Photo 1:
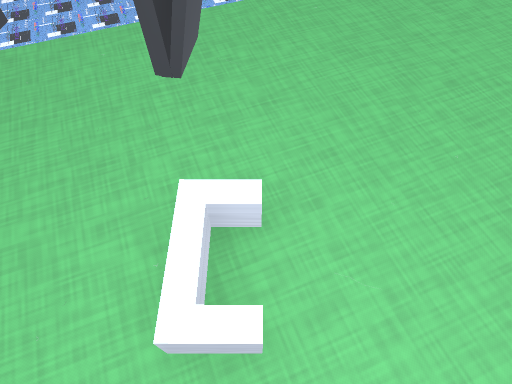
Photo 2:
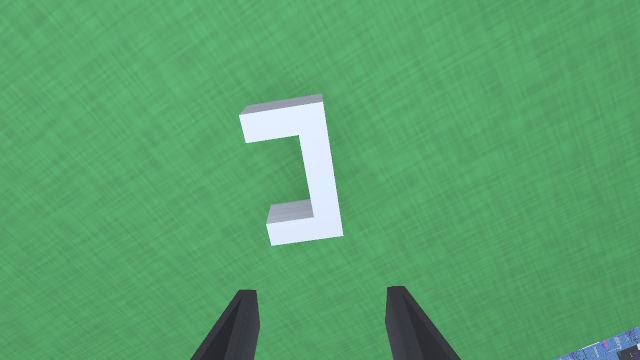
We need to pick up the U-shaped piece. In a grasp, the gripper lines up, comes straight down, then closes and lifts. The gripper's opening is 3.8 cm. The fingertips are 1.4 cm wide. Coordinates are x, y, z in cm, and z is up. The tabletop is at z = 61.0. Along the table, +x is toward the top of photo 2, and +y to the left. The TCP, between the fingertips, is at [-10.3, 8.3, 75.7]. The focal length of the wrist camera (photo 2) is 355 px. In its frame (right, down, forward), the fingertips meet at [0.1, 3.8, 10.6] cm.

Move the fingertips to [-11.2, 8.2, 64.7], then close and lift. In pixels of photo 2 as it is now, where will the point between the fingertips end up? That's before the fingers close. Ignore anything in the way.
[321, 184]

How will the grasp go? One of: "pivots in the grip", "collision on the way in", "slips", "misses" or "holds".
misses
